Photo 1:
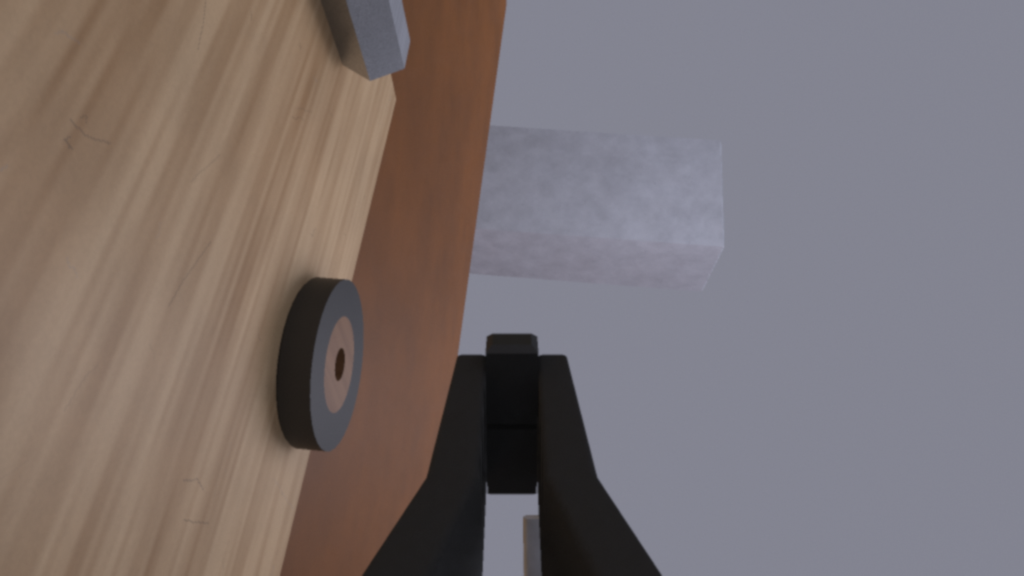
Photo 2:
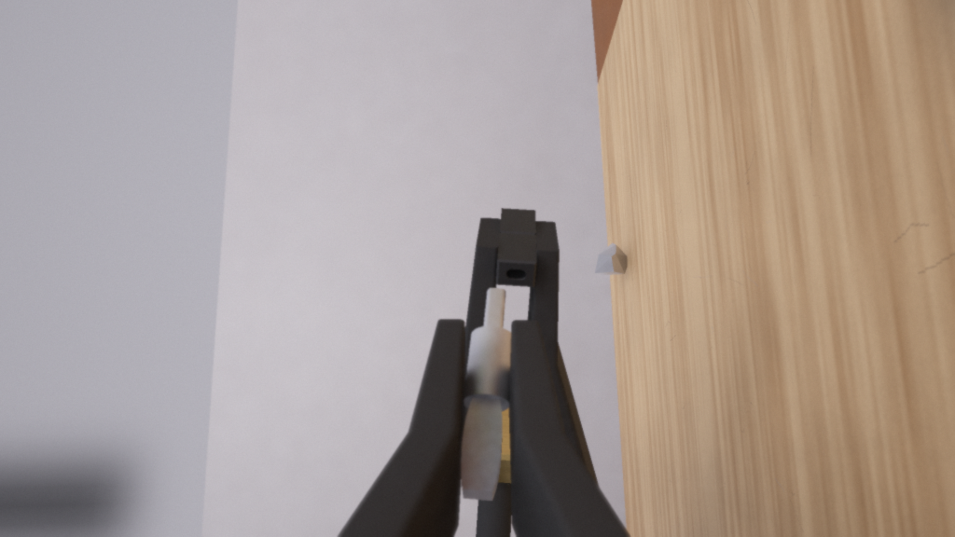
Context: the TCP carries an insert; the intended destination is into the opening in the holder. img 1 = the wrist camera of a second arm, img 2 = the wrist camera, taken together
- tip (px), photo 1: [533, 516]
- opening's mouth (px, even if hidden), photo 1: [511, 484]
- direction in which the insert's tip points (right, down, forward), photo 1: [-0.02, -1.00, -0.08]
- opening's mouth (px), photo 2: [516, 274]
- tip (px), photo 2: [496, 291]
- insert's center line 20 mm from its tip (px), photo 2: [488, 375]
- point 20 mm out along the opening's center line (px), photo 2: [514, 331]
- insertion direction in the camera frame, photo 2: [0.06, -0.49, 0.87]
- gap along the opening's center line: 6 mm
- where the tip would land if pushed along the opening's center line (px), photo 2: [498, 275]
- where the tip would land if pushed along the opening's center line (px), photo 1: [534, 486]
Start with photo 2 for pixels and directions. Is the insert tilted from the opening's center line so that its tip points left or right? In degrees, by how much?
1° right
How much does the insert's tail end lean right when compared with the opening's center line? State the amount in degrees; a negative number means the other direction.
-1
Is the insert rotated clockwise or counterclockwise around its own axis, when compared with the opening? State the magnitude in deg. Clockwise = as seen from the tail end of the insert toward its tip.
2° counterclockwise
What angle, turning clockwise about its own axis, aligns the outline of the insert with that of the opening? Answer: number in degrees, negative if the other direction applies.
2
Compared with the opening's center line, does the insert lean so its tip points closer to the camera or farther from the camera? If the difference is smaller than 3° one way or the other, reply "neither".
closer
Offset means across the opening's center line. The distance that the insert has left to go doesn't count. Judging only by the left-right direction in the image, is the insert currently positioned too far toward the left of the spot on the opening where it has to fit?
Yes
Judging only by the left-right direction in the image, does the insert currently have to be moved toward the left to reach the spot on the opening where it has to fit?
No
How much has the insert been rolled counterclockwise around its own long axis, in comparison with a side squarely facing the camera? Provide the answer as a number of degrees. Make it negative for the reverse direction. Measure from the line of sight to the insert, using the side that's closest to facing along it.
3
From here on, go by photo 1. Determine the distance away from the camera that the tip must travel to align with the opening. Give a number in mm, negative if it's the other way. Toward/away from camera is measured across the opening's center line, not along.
1
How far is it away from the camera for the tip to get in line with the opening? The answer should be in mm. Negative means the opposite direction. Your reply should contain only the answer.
1
